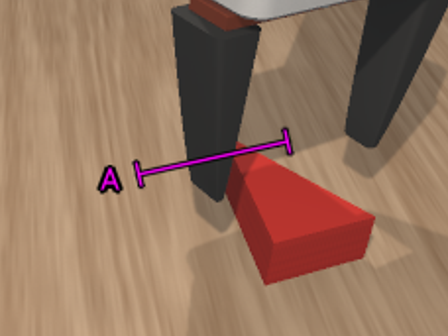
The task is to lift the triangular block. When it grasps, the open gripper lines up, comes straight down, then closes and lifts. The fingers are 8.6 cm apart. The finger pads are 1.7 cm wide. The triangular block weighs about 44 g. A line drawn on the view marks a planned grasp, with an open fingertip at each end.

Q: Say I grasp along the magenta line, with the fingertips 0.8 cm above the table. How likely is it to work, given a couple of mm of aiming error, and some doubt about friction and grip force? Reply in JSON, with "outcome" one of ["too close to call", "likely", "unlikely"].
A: {"outcome": "likely"}
